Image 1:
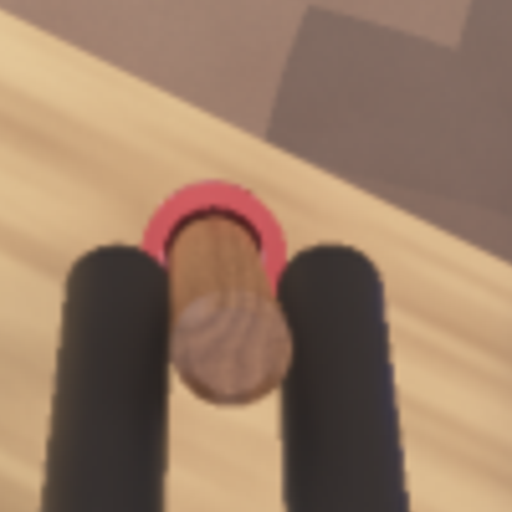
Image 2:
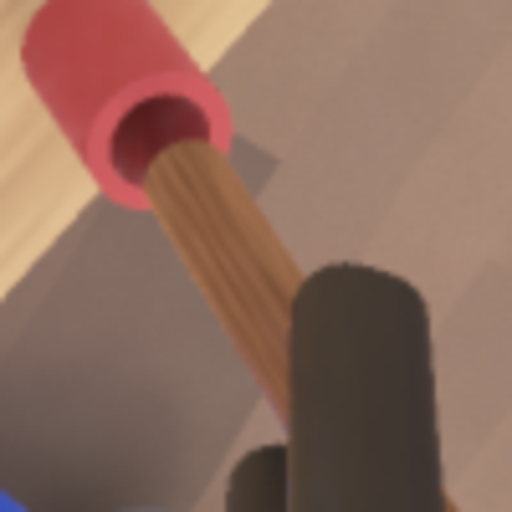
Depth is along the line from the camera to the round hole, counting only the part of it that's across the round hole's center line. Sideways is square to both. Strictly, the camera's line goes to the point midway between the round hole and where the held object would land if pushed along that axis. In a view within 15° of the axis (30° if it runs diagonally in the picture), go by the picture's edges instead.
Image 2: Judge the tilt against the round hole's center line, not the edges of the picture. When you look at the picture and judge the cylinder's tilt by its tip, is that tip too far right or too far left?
The tip is too far right.
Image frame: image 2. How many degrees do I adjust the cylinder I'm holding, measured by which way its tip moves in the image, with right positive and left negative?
-1.9°
